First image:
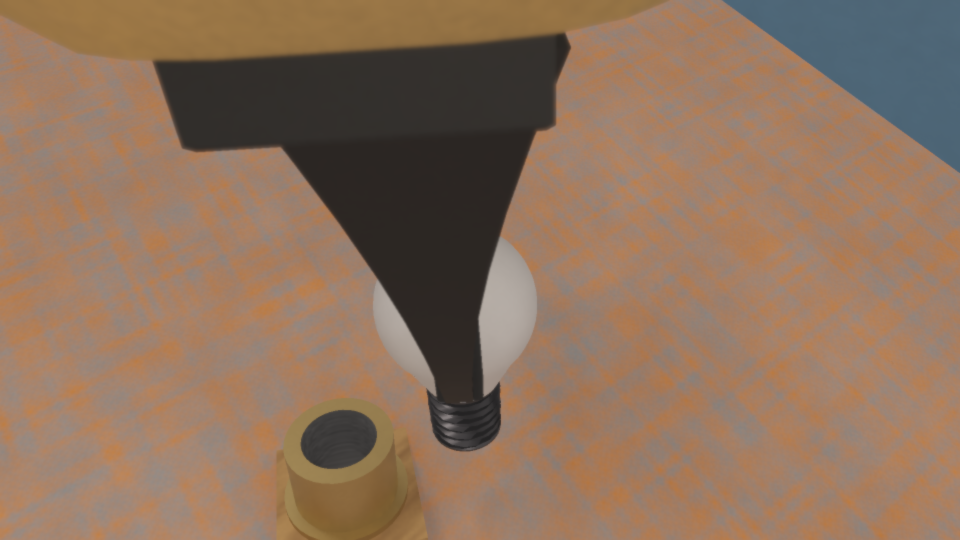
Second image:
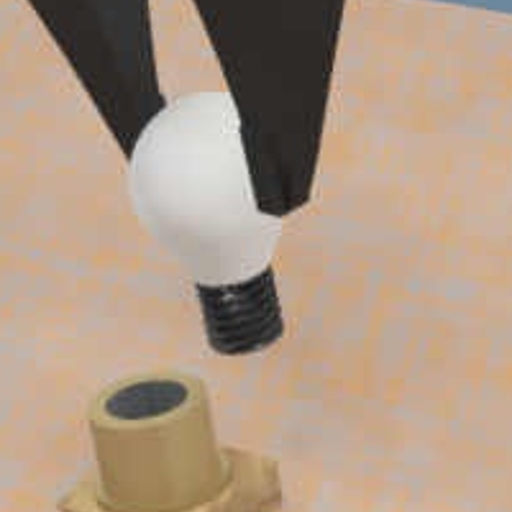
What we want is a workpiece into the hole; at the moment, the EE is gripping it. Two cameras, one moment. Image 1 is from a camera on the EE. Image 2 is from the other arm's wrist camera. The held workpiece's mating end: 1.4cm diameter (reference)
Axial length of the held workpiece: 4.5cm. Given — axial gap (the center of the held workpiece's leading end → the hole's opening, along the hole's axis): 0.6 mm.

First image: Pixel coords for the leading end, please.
(466, 425)
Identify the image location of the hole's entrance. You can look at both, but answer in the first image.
(339, 438)
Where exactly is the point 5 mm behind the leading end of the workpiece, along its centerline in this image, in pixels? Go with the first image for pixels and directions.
(465, 407)
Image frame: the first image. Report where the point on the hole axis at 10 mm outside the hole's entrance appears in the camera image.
(333, 402)
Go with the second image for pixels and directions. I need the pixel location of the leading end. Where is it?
(246, 337)
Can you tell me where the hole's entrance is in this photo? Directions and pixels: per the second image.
(146, 399)
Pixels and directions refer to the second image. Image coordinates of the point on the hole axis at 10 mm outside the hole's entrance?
(135, 347)
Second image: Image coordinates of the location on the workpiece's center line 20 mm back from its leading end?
(224, 235)
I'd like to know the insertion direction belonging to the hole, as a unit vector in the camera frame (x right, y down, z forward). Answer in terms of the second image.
[0.23, 0.83, 0.51]
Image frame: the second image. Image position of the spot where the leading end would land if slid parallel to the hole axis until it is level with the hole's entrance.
(247, 340)
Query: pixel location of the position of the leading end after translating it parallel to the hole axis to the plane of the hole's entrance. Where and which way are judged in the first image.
(466, 427)
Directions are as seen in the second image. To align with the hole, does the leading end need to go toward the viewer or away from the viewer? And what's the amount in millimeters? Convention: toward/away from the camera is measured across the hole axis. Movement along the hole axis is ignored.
toward, 15.9 mm
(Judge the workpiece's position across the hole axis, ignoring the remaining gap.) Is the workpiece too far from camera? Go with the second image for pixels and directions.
Yes
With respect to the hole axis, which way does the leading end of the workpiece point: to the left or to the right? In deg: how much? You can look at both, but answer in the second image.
right, 2.9°
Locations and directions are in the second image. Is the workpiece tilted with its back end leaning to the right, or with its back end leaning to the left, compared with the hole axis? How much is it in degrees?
left, 2.9°
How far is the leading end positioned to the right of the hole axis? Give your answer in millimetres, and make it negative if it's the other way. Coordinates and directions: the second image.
+19.1
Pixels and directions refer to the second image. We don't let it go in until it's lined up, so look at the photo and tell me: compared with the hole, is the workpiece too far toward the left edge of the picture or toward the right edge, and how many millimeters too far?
Toward the right edge, 19.1 mm
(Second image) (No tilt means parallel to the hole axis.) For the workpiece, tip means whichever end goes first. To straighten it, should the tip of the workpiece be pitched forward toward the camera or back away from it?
The tip should be pitched forward toward the camera.
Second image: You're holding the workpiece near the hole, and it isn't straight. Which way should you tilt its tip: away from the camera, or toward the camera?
toward
